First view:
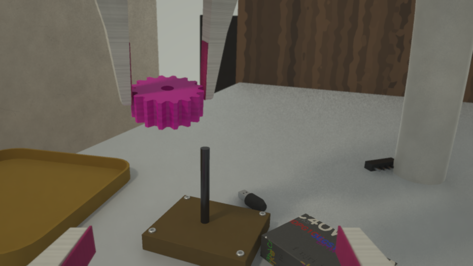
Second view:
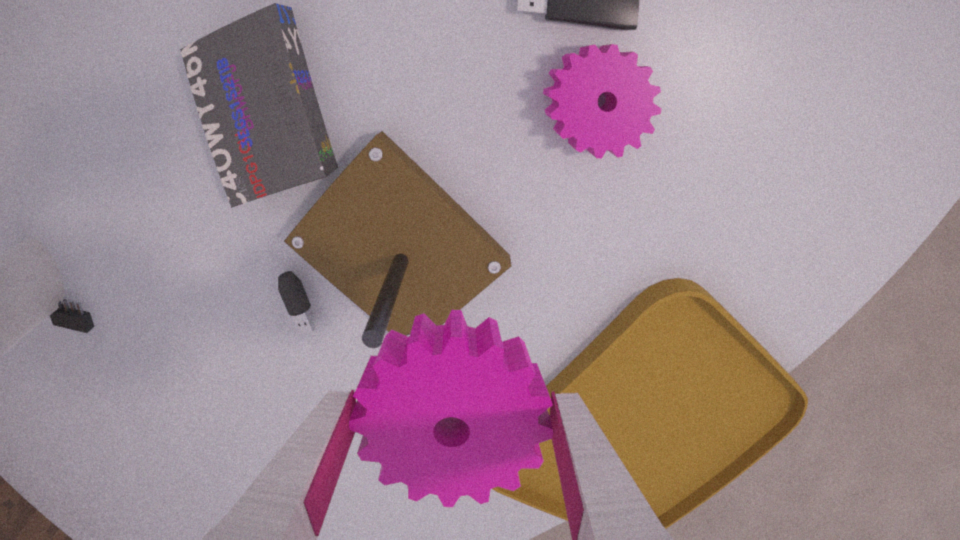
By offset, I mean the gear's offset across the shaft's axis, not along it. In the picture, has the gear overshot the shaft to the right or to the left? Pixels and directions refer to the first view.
It has overshot to the left.
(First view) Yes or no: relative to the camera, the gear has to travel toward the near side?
No
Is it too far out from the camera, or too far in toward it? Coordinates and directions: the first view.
Too far in toward the camera, 11 mm.
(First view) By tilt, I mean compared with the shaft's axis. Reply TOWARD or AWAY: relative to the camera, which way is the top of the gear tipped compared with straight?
TOWARD
